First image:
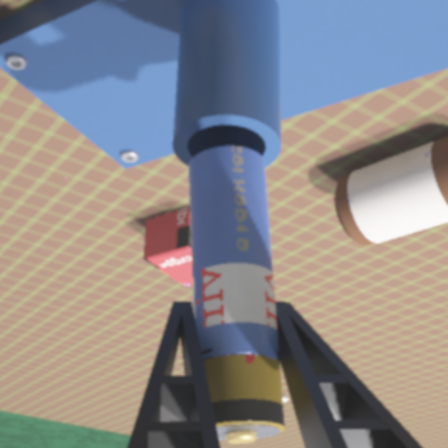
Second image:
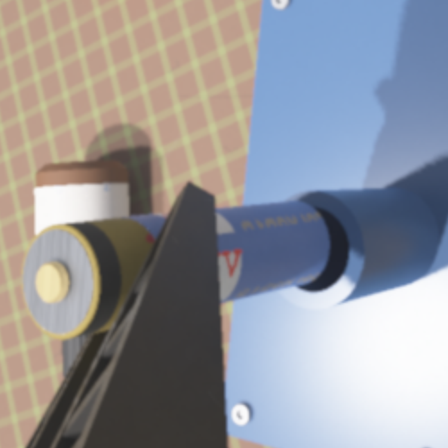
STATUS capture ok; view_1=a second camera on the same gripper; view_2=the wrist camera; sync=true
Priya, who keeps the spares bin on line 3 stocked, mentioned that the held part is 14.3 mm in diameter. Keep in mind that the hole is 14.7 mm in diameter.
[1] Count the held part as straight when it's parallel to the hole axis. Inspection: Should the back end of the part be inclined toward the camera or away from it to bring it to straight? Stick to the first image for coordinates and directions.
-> The back end should be inclined 2.8° toward the camera.

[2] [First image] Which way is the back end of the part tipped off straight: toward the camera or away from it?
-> The back end is tipped away from the camera.

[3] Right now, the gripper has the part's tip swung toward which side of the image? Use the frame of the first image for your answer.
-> Left

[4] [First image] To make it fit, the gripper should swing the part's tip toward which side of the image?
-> Right

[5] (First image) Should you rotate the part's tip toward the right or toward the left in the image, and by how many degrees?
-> Toward the right, 4.1°

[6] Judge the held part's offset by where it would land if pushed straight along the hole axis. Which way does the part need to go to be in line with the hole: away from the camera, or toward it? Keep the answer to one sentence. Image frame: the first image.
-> It needs to go toward the camera.
